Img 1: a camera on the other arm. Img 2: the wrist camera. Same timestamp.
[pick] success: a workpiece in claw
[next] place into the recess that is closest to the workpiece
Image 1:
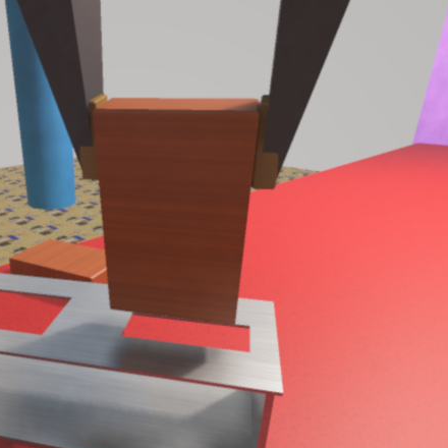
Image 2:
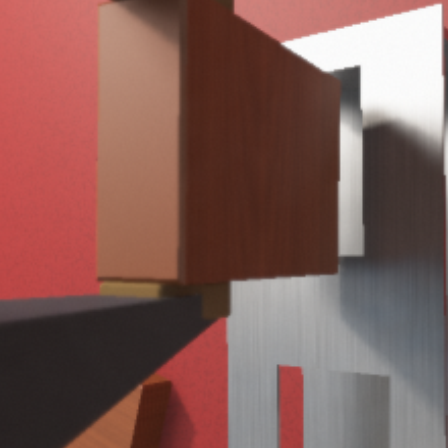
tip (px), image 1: (174, 304)
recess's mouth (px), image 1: (186, 330)
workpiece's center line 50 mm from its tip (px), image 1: (176, 189)
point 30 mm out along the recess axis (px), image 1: (190, 265)
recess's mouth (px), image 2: (328, 163)
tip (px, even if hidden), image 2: (306, 179)
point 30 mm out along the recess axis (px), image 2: (269, 151)
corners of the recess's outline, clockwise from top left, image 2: (295, 77), (361, 64), (363, 255), (296, 256)
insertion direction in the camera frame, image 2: [0.64, -0.01, 0.76]
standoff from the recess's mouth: 11.7 mm
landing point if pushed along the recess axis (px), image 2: (327, 183)
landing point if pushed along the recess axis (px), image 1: (173, 328)
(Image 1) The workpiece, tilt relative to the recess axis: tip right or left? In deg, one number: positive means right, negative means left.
+1
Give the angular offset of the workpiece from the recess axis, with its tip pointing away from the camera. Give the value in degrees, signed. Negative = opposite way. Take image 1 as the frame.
+8
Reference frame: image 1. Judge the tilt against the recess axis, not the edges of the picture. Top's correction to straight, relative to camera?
8° away from the camera.
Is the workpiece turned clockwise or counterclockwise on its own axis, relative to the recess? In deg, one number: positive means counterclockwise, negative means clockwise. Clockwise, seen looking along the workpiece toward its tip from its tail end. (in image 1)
-1
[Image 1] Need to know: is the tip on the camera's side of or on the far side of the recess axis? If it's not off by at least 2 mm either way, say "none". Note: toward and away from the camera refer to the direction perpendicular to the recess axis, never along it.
none
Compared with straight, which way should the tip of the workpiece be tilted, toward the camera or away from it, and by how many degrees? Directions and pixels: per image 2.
Toward the camera, 8°
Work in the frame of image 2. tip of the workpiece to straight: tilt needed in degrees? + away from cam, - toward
-8°
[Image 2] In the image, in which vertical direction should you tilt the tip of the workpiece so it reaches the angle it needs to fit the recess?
Up
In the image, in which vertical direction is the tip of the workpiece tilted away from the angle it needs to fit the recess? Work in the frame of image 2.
Down
